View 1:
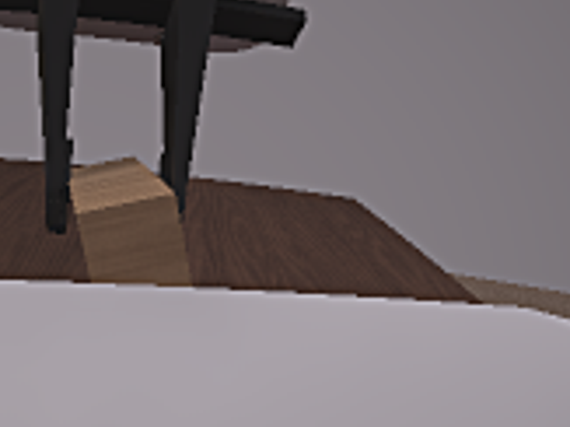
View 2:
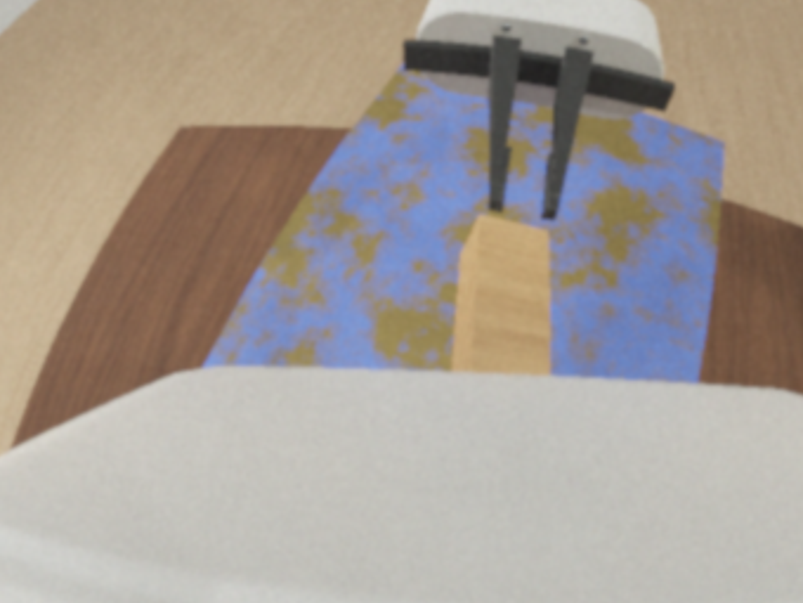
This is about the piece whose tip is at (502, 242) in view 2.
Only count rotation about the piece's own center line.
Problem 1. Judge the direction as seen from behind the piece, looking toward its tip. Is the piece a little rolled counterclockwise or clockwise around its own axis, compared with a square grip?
clockwise
